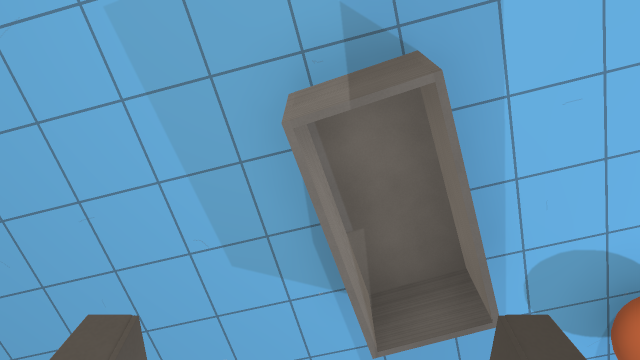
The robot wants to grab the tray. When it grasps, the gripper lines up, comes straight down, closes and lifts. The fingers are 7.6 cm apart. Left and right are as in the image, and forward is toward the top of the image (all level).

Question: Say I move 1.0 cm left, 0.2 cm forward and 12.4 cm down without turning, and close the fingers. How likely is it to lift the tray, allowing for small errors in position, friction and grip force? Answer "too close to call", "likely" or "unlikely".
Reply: too close to call
